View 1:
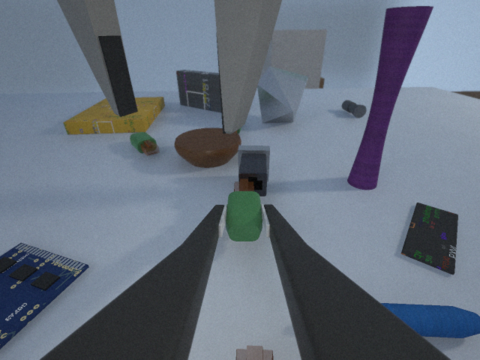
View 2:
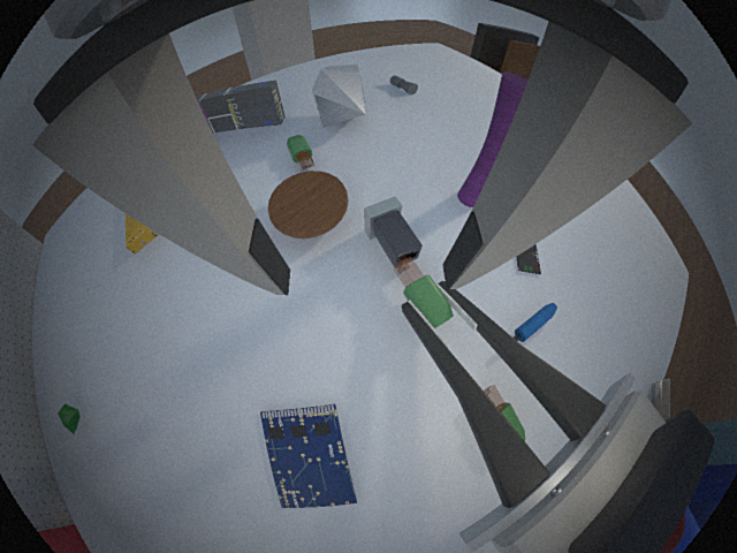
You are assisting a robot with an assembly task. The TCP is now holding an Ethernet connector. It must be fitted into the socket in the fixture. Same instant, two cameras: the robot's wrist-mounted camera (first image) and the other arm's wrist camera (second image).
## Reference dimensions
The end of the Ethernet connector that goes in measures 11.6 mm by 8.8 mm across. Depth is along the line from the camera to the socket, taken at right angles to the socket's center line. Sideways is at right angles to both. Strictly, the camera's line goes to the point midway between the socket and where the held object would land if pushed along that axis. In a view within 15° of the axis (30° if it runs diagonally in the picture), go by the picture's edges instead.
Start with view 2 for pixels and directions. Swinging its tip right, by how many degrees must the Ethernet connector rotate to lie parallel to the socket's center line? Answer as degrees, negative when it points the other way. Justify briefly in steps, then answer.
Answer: Tip at (402, 263)
30 mm back along its center line: (430, 304)
If it were straight, that would be at (427, 306)
The difference has a component of 2.7 px right
At about 1.75 px/mm, that's 2.7 / 1.75 = 1.5 mm
Its rear end leans asin(1.5 / 30) = 3° that way, so its tip points left
Final answer: 3
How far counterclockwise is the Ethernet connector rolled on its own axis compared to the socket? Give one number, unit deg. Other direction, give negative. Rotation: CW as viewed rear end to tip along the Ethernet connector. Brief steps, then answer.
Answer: Across its tip, its midline runs from (394, 267) to (410, 259)
Matched to the socket, that would run from (394, 267) to (410, 259)
So it's rolled about 0°
Final answer: 0
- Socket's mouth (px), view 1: (252, 185)
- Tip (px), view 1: (244, 186)
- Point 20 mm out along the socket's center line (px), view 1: (251, 203)
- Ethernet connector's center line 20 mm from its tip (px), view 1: (244, 205)
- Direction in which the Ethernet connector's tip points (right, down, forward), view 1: [0.01, -0.51, 0.86]
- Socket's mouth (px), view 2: (408, 257)
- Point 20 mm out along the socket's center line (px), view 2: (425, 285)
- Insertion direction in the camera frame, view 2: [-0.45, -0.82, 0.35]
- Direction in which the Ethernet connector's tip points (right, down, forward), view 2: [-0.50, -0.80, 0.34]
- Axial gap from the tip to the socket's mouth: 1.5 mm
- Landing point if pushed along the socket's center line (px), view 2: (400, 261)
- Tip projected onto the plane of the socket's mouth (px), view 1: (244, 185)
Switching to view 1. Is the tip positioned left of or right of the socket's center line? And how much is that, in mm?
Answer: 5.4 mm left
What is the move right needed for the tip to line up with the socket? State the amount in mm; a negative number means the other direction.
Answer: 5.4
